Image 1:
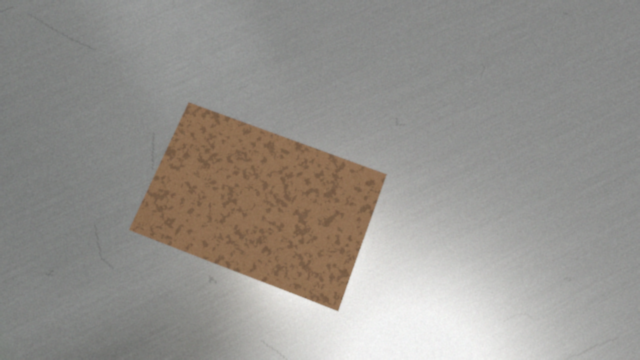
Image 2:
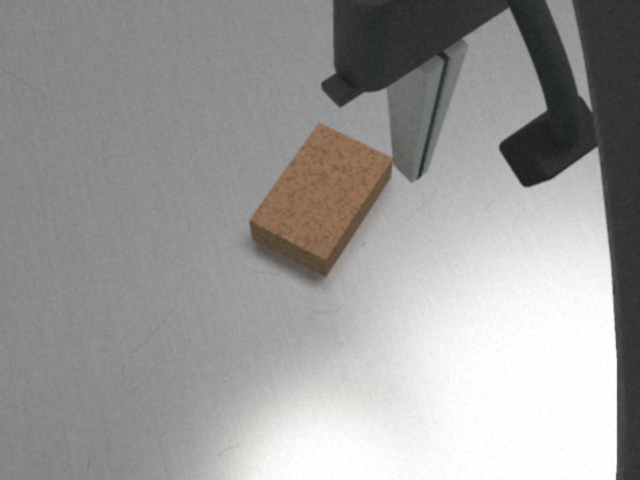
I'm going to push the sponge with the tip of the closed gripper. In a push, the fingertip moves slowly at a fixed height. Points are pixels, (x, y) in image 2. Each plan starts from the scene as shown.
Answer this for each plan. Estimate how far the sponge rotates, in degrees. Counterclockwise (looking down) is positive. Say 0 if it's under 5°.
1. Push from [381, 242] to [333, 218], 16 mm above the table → -16
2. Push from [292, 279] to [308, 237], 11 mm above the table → 0
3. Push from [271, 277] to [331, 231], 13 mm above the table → 16
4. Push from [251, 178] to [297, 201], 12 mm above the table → 13
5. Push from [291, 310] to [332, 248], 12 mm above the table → 11
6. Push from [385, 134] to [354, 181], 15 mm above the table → -15
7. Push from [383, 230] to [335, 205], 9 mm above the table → 0
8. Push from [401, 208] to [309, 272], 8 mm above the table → -14
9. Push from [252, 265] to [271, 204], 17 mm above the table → -22
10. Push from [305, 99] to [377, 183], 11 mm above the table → -20
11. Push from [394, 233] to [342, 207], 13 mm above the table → 0
